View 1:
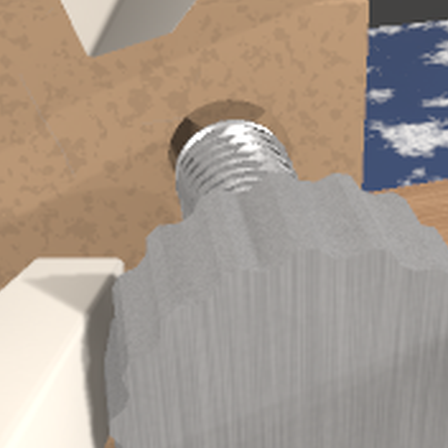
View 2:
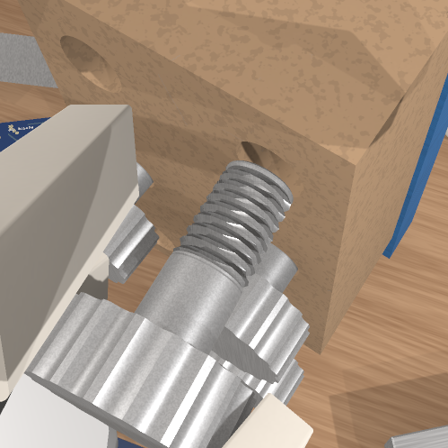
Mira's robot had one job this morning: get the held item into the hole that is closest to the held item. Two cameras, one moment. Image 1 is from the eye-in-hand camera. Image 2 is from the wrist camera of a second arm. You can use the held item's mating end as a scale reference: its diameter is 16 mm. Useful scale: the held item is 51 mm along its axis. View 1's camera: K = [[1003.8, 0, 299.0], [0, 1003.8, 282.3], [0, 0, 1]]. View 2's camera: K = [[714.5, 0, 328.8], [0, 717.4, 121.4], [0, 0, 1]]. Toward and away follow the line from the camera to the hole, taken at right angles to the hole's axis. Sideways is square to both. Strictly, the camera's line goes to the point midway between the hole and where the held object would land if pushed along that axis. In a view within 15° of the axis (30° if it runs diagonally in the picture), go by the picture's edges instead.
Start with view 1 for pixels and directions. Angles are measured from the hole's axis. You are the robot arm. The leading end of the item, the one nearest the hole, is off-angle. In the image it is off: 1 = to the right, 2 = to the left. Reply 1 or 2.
2
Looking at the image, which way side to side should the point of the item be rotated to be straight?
Right
